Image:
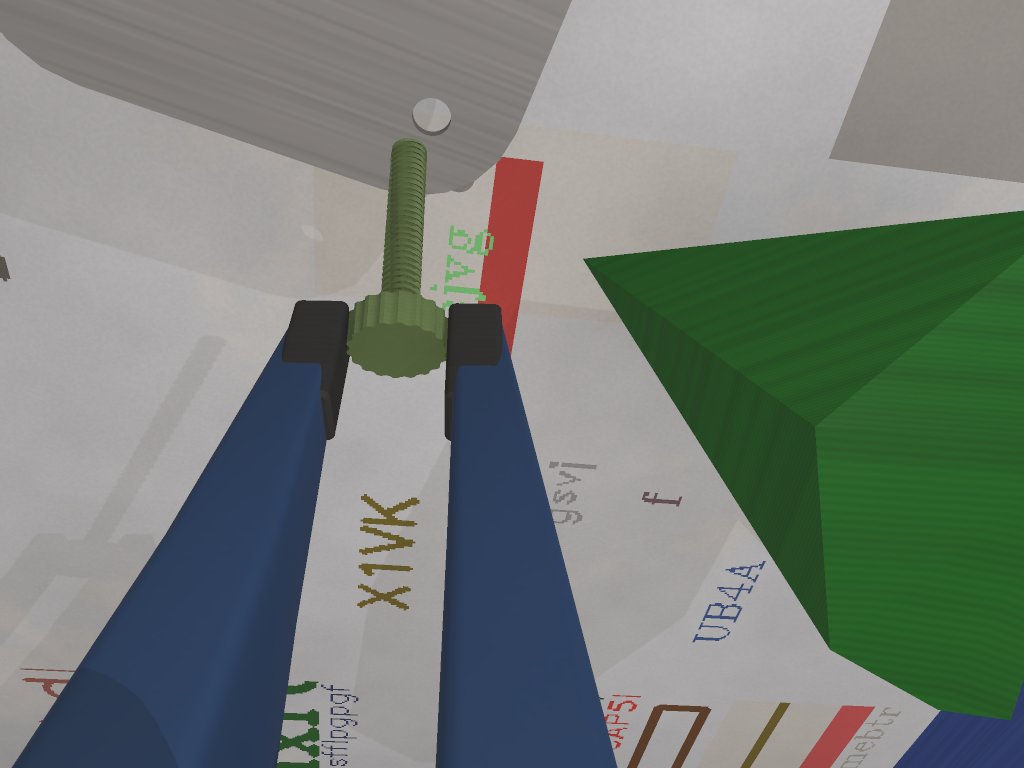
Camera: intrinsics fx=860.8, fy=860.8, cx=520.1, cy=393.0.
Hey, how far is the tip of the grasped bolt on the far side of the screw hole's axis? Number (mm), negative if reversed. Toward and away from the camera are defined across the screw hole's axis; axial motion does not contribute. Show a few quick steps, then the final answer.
Tip at (409, 150), screw hole at (431, 117)
Gap along the axis ≈ 14.0 mm
Pushed straight in, it lands at (415, 111)
Its miss has a component of 2.7 px nearer to the camera
Scale that way ≈ 6.4 px/mm
Offset = 2.7 / 6.4 = 0.4 mm
So: -0.4
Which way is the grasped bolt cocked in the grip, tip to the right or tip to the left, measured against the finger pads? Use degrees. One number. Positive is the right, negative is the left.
0
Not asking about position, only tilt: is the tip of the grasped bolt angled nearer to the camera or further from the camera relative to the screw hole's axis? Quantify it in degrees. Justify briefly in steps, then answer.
Tip at (409, 150)
30 mm back along its center line: (398, 328)
If it were straight, that would be at (392, 263)
The difference has a component of 71.8 px further from the camera
At about 7.2 px/mm, that's 71.8 / 7.2 = 10.0 mm
Its tail end leans asin(10.0 / 30) = 19° that way, so its tip points nearer to the camera
So: 19° nearer
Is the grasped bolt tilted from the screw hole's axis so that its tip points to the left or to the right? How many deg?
3° left
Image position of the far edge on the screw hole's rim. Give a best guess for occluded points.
(429, 135)
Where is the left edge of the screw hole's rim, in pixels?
(412, 113)
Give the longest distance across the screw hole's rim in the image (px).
40
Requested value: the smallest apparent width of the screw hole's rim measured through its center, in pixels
37
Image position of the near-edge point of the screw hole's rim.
(434, 98)
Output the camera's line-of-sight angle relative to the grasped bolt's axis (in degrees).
44
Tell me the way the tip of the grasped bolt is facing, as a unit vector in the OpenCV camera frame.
[-0.02, -0.86, 0.51]
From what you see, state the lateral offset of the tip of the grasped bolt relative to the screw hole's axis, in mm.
2.6
